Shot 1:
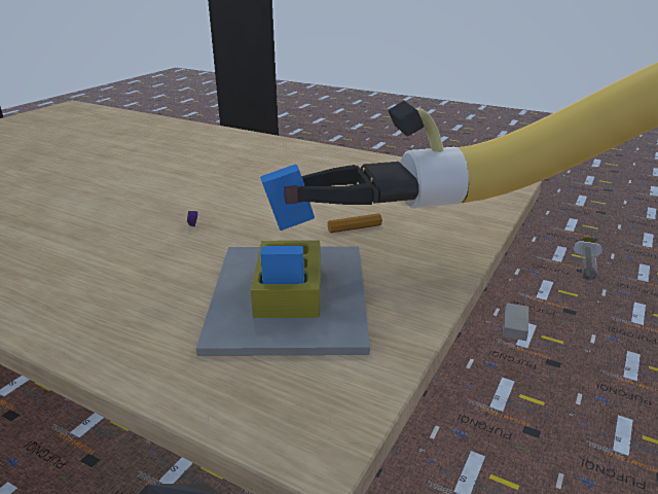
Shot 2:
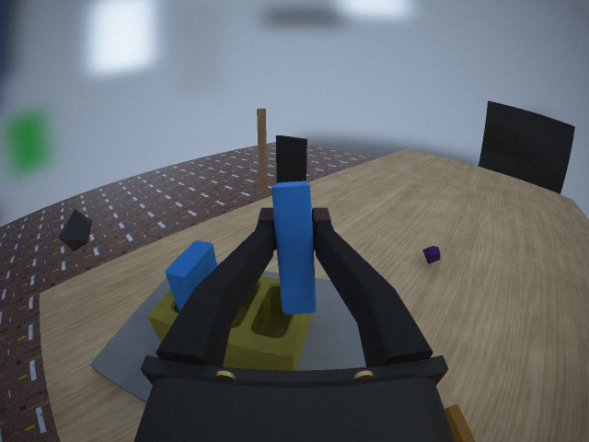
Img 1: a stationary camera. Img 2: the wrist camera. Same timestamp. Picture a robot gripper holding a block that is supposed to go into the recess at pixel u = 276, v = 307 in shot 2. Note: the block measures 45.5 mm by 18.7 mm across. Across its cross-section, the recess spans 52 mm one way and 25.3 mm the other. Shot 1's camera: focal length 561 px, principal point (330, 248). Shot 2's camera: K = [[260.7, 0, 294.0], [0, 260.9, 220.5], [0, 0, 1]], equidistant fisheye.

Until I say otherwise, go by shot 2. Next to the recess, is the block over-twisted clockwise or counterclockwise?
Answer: counterclockwise
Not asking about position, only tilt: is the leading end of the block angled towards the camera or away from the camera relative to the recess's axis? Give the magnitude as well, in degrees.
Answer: towards, 15.8°
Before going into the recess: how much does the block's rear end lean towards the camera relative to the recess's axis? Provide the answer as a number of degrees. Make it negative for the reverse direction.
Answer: -15.8
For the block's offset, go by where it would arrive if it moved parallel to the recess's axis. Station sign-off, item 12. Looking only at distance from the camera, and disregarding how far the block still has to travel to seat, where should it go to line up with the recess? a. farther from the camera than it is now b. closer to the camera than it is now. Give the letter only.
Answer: a
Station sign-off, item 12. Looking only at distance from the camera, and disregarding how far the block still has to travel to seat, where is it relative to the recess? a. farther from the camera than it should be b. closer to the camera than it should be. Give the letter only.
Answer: b
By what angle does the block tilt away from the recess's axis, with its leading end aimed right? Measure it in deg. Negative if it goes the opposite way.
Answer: 3.3
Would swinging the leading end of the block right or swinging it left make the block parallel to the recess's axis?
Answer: left
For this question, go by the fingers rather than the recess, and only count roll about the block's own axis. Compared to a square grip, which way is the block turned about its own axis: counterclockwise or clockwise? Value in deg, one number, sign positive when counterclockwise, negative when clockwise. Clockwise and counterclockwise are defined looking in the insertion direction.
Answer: -0.5
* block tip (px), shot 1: (296, 221)
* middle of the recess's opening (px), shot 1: (286, 248)
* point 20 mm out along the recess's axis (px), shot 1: (286, 234)
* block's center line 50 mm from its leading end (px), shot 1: (284, 186)
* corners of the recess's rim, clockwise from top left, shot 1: (266, 244), (308, 243), (308, 253), (264, 253)
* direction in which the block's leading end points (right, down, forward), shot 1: [0.25, 0.78, 0.57]
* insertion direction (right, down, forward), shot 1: [0.00, 0.88, 0.48]
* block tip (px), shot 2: (299, 295)
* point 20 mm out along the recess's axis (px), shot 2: (275, 287)
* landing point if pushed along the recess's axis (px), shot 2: (298, 323)
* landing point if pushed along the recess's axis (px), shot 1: (297, 241)
